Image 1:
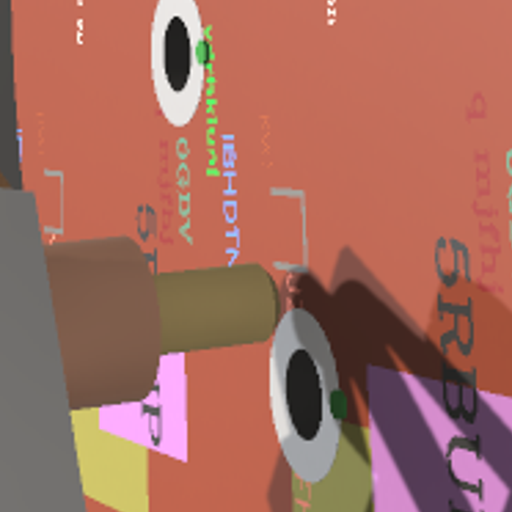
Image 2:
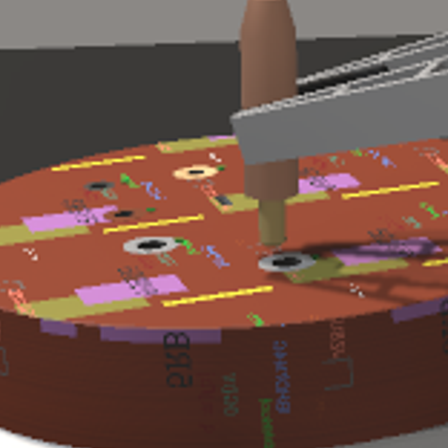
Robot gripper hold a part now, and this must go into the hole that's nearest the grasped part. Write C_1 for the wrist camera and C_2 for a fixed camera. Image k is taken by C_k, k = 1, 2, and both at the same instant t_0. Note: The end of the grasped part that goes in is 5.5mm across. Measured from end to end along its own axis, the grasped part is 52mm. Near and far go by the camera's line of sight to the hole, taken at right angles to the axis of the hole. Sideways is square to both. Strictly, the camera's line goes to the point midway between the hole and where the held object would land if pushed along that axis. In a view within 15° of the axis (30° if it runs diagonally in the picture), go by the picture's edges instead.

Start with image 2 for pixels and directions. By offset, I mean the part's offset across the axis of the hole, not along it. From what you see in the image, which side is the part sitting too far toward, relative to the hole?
The left

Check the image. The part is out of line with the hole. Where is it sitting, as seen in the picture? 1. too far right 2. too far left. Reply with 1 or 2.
2

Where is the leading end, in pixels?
[273, 244]

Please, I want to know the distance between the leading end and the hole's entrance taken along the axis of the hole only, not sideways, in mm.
2 mm

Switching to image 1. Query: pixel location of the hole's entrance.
[304, 394]

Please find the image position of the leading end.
[268, 300]

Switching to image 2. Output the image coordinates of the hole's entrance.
[286, 262]

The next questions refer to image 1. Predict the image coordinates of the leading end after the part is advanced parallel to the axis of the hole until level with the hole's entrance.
[295, 299]

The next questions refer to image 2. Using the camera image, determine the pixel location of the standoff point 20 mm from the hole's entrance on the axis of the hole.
[280, 166]

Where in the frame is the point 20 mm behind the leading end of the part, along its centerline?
[270, 149]

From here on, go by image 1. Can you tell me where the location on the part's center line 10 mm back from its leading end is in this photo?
[142, 316]

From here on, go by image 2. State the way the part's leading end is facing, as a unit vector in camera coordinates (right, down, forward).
[0.01, 0.96, 0.29]

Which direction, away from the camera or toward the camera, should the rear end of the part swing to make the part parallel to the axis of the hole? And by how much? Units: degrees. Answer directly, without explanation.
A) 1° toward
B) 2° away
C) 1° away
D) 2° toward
B

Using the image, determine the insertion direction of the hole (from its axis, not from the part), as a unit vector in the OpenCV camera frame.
[0.05, 0.96, 0.26]

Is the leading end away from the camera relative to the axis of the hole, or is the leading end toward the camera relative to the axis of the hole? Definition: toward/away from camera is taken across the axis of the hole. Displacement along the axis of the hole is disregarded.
away

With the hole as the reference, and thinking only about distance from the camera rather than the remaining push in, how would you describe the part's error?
Further from the camera than the target

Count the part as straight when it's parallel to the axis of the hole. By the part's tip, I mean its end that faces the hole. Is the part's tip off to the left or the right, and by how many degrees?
The left, 2°

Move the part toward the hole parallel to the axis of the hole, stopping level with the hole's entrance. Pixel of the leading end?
[273, 254]

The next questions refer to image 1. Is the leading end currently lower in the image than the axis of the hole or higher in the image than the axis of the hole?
higher

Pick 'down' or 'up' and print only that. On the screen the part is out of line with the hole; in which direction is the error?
up

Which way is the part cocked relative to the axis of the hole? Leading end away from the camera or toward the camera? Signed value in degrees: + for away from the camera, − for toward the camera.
1
